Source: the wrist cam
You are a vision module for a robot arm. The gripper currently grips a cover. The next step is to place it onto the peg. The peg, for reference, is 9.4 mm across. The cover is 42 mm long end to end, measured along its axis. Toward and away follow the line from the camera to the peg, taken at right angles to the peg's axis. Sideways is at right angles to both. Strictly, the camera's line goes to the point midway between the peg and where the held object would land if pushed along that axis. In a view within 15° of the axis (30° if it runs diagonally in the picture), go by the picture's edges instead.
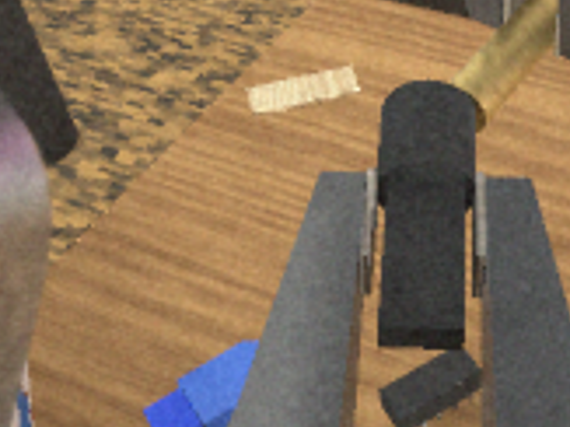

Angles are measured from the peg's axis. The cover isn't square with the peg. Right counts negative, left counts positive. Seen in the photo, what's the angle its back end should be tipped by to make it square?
28°

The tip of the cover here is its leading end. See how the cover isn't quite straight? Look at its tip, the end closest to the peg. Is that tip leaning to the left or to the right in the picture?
Left
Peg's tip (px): (461, 110)
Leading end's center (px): (428, 112)
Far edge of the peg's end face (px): (449, 123)
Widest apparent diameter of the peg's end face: 56 px
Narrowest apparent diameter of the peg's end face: 36 px
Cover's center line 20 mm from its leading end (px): (425, 207)
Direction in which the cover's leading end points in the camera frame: [0.00, -0.74, 0.68]
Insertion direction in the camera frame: [0.51, -0.59, 0.62]
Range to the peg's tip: 15.3 cm
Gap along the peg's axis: 4 mm
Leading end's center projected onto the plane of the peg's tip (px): (440, 98)
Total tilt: 31 deg
